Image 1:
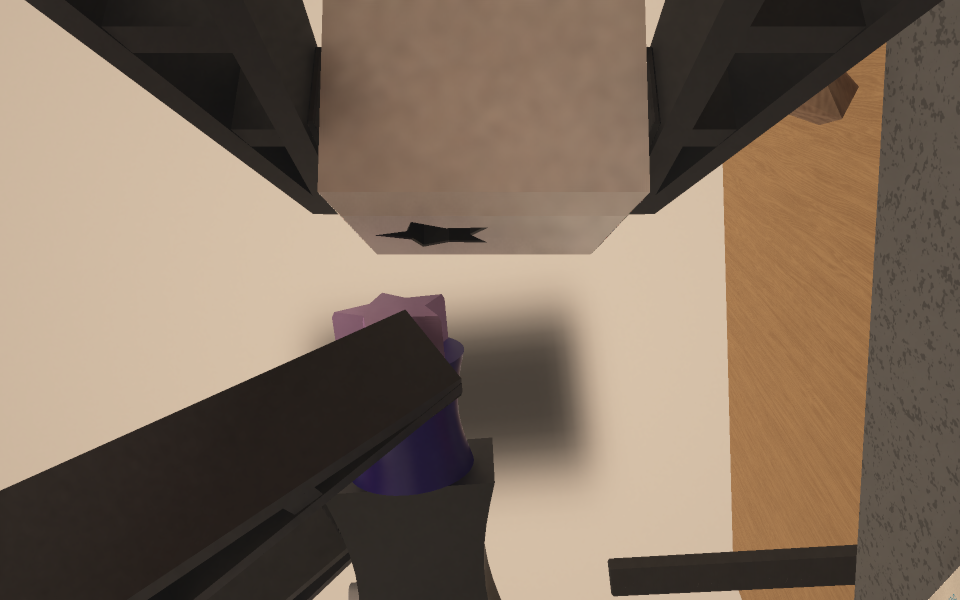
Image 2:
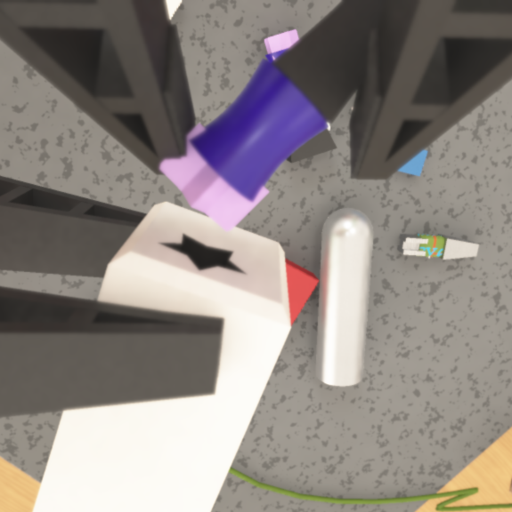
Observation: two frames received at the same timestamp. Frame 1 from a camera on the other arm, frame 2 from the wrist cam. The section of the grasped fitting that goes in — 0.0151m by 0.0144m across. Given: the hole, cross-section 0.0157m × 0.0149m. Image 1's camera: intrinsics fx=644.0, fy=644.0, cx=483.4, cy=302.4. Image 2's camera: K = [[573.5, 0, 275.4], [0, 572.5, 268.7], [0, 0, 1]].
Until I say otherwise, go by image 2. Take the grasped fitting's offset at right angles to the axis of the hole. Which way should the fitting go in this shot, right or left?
It should go right.
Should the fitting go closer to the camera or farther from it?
Farther
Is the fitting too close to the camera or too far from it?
Too close
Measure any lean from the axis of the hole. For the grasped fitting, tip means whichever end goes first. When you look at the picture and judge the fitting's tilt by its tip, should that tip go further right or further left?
The tip should go further right.
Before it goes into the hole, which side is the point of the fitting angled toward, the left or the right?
It's angled toward the left.
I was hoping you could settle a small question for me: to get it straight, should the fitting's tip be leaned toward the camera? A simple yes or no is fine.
No
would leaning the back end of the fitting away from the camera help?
no
